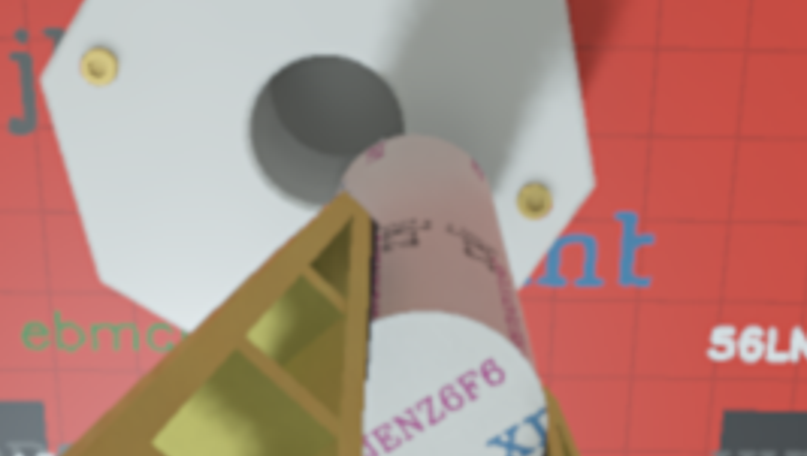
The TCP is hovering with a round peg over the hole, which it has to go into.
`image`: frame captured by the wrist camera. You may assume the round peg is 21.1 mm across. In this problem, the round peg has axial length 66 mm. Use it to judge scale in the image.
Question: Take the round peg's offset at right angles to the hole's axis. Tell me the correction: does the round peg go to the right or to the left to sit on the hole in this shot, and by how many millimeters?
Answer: To the left, 12 millimeters
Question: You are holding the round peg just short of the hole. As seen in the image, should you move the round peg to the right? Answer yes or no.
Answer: No
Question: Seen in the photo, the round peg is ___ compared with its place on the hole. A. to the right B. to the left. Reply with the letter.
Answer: A
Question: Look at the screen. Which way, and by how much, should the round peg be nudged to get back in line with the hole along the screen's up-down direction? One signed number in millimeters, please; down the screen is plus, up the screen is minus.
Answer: -9 mm
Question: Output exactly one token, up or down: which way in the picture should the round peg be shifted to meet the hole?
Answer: up
